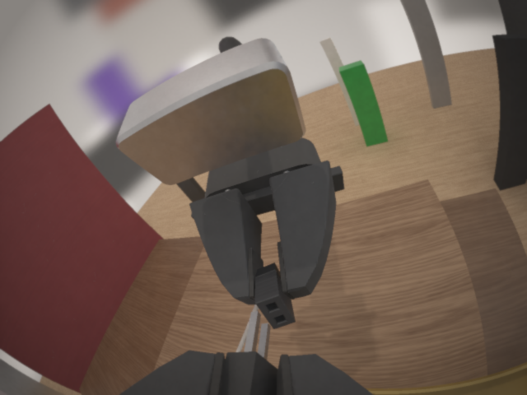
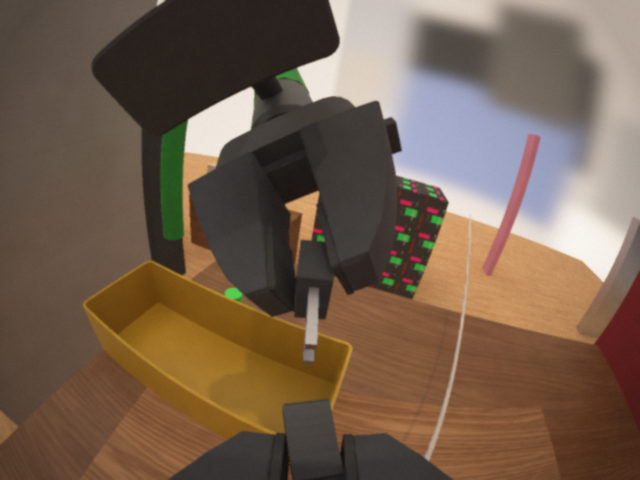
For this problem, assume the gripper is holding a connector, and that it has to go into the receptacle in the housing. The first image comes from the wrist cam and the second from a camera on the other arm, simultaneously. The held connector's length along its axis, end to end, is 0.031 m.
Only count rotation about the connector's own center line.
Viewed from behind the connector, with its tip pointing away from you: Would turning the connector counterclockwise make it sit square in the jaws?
No
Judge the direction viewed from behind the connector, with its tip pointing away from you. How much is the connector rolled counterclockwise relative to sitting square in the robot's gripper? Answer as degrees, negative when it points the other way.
27
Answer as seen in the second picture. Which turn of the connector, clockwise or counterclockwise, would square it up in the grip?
Counterclockwise
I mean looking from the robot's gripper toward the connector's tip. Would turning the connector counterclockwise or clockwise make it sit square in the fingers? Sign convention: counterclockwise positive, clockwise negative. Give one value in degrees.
-27
